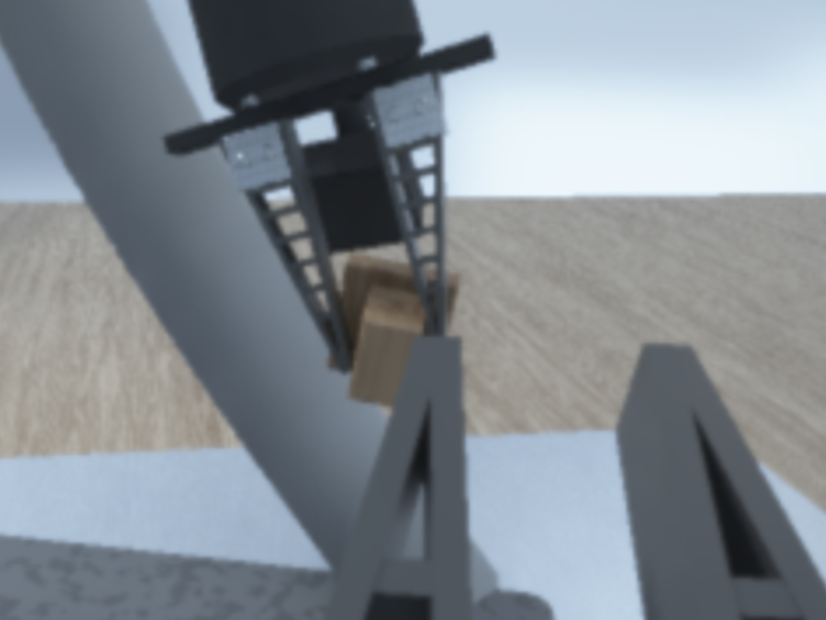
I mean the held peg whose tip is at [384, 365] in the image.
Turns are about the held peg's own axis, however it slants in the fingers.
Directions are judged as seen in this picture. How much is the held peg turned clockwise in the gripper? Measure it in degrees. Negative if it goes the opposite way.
27.1
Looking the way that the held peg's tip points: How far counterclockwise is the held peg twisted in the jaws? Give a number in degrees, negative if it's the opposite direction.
27.1
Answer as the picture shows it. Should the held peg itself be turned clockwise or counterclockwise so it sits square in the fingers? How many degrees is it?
Counterclockwise, 27.1°
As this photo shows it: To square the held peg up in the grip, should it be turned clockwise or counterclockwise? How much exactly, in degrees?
Counterclockwise, 27.1°
